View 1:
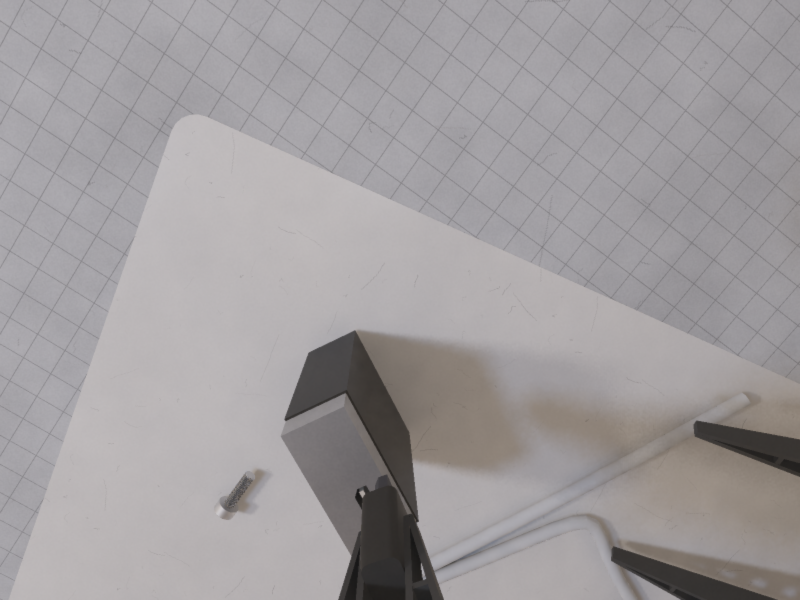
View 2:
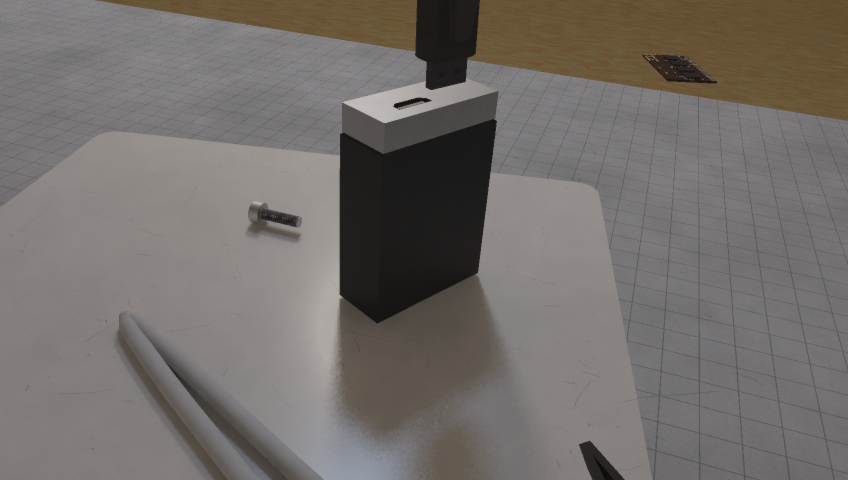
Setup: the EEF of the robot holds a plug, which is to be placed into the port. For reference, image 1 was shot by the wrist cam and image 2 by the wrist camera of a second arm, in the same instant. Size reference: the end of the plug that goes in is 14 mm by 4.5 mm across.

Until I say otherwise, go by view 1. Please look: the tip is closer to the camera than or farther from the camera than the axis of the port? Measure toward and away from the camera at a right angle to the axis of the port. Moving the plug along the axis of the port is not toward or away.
Closer
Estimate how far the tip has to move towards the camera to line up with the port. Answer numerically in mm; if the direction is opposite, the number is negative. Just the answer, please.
-9
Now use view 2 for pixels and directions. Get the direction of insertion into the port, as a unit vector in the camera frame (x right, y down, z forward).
[-0.06, 0.85, 0.52]
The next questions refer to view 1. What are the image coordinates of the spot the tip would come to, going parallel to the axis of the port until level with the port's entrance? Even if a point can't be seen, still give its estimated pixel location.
[388, 481]
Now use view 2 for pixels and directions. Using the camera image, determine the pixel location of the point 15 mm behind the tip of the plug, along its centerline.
[446, 36]
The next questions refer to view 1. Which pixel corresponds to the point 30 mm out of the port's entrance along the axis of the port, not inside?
[367, 575]
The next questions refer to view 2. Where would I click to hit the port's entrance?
[411, 102]
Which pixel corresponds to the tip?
[444, 84]
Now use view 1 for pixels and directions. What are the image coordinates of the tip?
[388, 496]
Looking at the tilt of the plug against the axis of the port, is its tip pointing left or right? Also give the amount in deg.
0 degrees
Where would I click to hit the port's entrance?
[369, 507]
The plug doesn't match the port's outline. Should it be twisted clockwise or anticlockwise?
anticlockwise
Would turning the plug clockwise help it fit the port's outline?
No.
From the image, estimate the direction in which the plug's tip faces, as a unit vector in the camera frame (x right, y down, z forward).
[-0.03, -0.26, 0.96]
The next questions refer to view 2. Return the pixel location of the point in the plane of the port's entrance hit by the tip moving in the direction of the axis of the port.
[442, 108]
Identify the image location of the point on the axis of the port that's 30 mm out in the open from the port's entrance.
[416, 7]
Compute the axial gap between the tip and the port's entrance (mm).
8
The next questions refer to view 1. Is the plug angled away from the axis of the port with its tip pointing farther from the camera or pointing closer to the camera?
Closer
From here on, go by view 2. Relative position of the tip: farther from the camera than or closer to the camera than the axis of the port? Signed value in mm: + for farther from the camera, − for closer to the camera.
-3
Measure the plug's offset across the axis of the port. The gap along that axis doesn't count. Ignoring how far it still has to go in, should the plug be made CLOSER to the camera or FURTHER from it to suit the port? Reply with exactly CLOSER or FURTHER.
FURTHER
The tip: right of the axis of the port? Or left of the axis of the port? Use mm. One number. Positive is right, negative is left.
+10
